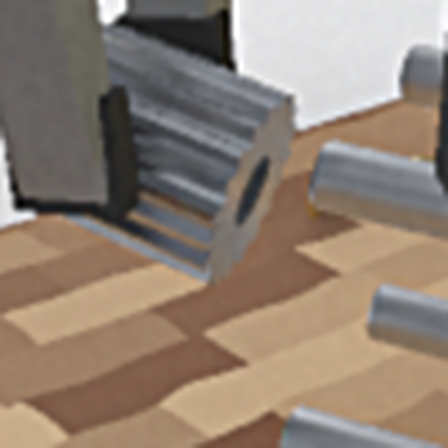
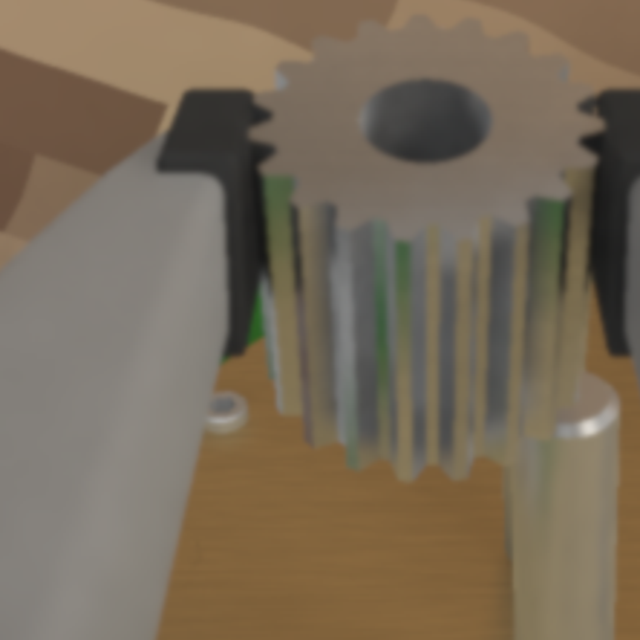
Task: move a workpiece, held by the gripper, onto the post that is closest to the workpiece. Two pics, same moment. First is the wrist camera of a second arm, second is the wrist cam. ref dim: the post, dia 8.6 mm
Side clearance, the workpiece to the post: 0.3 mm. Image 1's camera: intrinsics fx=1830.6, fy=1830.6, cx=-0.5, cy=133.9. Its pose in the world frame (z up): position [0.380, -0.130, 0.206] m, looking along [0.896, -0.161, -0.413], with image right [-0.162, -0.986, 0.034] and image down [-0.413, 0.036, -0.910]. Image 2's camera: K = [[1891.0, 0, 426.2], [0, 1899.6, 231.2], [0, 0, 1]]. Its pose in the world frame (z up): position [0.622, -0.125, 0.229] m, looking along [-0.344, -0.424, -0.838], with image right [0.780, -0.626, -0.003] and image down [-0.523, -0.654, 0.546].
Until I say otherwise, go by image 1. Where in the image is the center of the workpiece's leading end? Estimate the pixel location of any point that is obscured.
(252, 191)

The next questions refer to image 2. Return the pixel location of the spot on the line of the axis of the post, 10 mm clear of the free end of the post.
(565, 291)

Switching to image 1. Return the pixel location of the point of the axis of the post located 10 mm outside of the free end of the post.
(241, 155)

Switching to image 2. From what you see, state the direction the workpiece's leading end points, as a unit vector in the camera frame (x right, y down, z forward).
[0.00, 0.73, 0.68]

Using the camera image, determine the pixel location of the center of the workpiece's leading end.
(426, 359)

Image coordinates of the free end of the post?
(565, 395)

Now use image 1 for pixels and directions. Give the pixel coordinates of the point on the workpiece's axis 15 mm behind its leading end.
(140, 142)

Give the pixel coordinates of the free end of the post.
(319, 173)

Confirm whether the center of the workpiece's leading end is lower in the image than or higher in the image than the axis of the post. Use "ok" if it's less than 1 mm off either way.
Lower

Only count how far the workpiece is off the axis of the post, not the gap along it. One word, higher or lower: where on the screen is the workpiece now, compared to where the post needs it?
lower

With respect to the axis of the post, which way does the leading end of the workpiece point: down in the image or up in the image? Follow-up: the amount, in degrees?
Down, 10°

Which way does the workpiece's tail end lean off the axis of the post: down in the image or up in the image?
Up

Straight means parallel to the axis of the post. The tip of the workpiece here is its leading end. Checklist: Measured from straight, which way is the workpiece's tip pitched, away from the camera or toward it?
The tip is pitched 2° away from the camera.

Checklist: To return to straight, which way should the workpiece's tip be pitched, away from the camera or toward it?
The tip should be pitched 2° toward the camera.

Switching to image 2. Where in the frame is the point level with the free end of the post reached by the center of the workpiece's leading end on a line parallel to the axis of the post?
(428, 407)

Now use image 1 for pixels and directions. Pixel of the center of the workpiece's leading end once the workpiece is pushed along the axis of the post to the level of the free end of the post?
(290, 200)

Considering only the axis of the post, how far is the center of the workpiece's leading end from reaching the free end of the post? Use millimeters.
4.7 mm

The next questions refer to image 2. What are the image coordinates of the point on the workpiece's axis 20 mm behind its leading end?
(426, 162)

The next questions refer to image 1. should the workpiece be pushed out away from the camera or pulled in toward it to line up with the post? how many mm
pushed out away from the camera, 10.2 mm

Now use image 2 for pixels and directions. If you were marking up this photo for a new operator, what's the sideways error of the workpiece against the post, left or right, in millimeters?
Left, 10.8 mm

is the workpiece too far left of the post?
yes
